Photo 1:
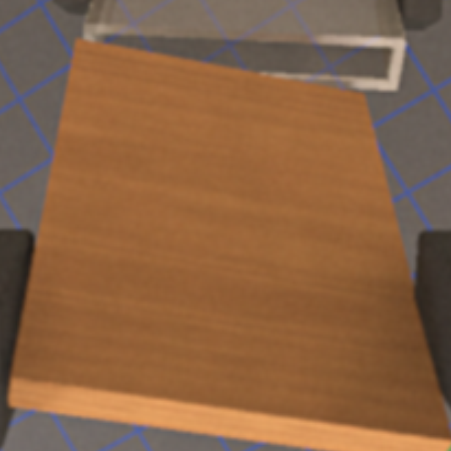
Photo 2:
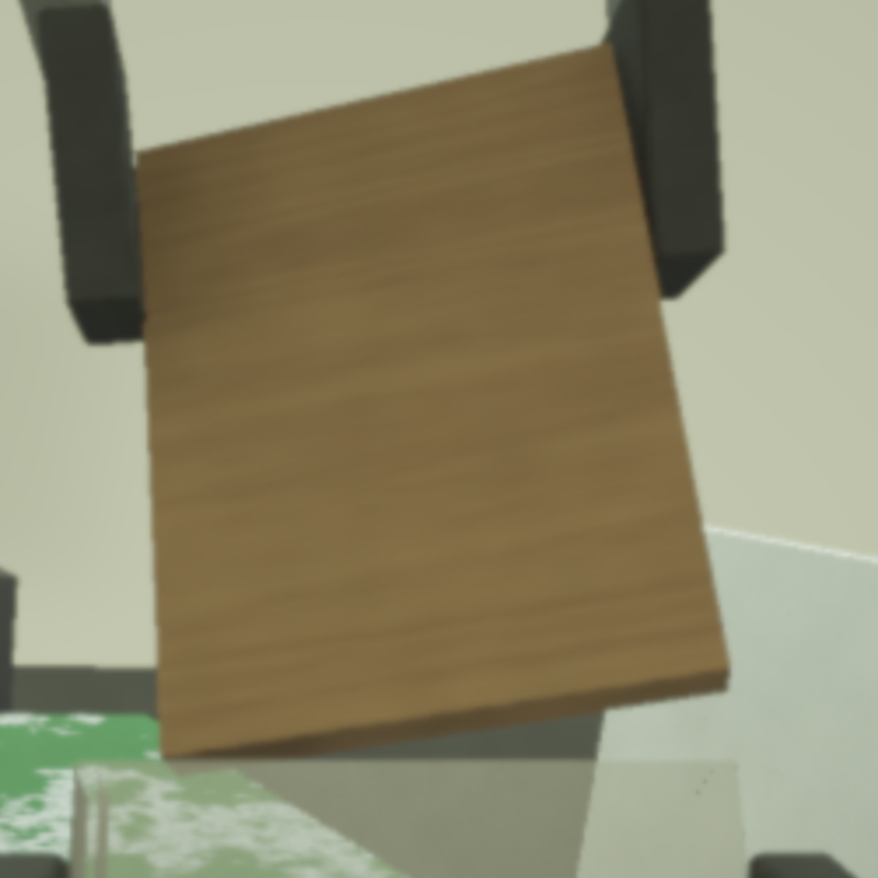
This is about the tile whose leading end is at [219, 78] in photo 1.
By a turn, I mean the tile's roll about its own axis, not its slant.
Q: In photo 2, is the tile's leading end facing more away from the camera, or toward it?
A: toward
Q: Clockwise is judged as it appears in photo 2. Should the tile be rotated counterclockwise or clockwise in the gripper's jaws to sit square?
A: clockwise
